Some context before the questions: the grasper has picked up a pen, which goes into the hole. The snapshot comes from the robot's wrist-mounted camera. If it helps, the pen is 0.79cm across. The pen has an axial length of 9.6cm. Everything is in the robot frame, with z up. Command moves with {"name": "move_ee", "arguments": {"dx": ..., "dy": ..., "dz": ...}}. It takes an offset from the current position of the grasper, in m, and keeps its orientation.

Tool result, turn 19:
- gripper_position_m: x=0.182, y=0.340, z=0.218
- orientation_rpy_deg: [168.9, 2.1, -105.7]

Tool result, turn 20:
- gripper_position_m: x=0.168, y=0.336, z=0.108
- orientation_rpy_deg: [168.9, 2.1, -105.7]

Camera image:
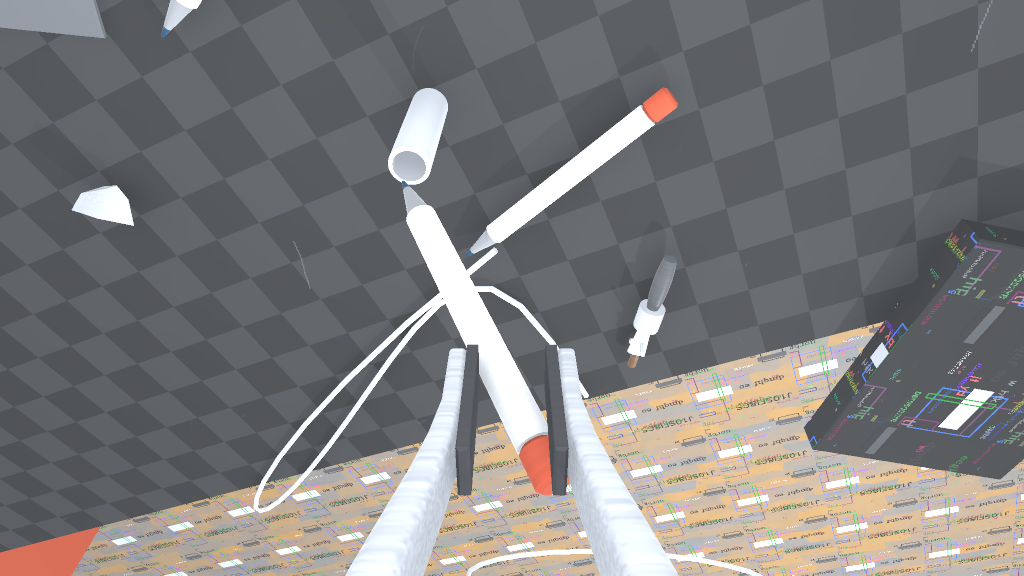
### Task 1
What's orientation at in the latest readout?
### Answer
[168.9, 2.1, -105.7]
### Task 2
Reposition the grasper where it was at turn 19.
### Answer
{"name": "move_ee", "arguments": {"dx": 0.014, "dy": 0.004, "dz": 0.110}}
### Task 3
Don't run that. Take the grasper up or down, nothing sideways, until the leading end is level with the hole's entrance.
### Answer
{"name": "move_ee", "arguments": {"dx": 0.000, "dy": 0.000, "dz": -0.007}}
